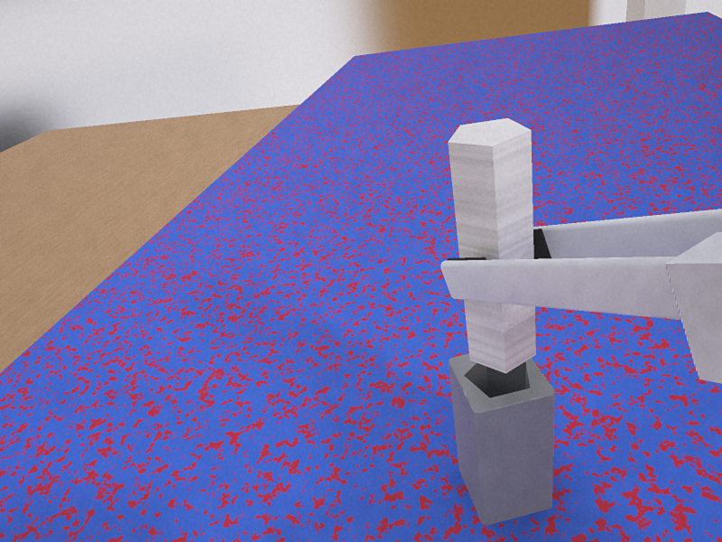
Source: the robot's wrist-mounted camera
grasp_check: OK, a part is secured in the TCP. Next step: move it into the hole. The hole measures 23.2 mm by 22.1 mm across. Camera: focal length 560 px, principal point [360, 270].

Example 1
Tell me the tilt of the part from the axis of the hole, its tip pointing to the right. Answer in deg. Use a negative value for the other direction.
+1

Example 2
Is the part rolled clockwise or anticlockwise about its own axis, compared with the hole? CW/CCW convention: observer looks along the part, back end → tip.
Anticlockwise

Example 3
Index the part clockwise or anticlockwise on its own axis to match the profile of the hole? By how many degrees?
21° clockwise

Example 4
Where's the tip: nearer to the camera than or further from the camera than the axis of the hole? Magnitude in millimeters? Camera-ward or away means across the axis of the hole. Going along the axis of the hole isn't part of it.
0.5 mm further

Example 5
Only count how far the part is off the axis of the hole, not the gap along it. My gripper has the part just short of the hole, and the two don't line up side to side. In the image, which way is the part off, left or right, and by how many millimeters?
Right, 1.2 mm

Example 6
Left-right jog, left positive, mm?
1.2 mm

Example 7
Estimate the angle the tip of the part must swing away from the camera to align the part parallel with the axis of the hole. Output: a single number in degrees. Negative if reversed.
-1

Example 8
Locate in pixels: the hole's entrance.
[498, 374]

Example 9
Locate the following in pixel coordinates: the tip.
[501, 350]

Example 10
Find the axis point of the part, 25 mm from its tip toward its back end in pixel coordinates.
[497, 290]

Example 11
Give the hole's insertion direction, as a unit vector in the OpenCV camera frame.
[0.15, 0.85, 0.50]

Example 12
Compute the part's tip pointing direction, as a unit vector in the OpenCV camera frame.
[0.18, 0.84, 0.51]

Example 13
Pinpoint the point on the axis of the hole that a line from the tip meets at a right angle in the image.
[497, 351]

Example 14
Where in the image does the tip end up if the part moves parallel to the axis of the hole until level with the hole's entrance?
[502, 373]

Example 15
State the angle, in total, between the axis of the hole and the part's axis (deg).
1
